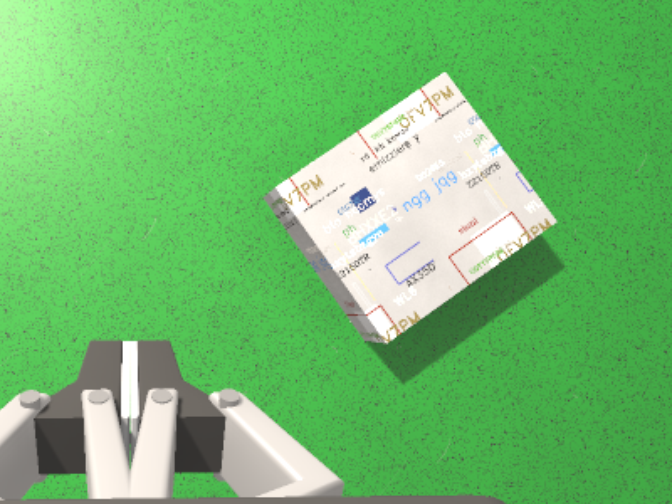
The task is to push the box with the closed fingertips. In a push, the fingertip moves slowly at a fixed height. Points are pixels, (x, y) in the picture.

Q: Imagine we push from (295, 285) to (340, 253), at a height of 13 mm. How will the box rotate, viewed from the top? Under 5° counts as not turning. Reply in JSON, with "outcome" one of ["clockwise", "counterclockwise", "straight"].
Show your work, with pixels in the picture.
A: In the picture, it goes mostly right.
The center of mass is at (403, 209).
The push's line passes through the center of mass.
Pushing right, through the center of mass, slides it with almost no turn.
Answer: {"outcome": "straight"}
